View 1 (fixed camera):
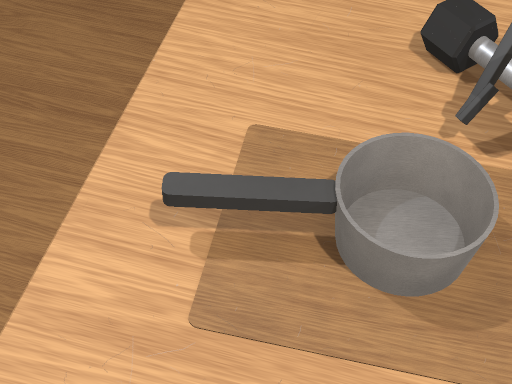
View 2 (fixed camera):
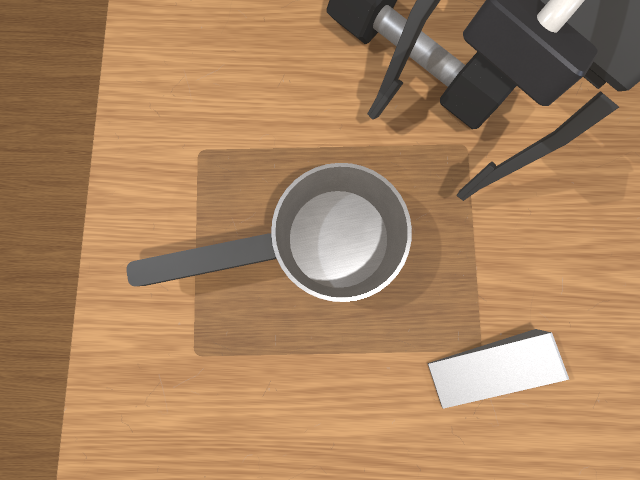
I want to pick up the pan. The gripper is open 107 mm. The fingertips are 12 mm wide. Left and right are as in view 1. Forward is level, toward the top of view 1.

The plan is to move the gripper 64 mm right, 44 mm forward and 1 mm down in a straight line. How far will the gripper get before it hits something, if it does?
About 60 mm
